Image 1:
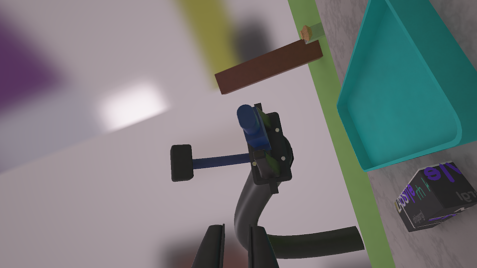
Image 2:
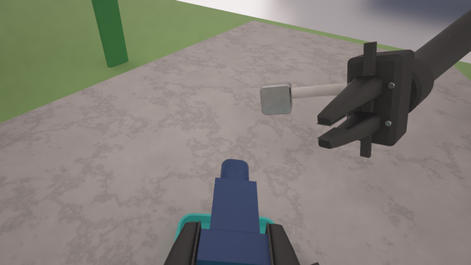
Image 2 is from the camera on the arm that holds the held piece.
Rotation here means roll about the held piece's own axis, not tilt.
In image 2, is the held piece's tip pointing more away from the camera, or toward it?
Away
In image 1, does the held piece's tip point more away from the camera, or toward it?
Toward
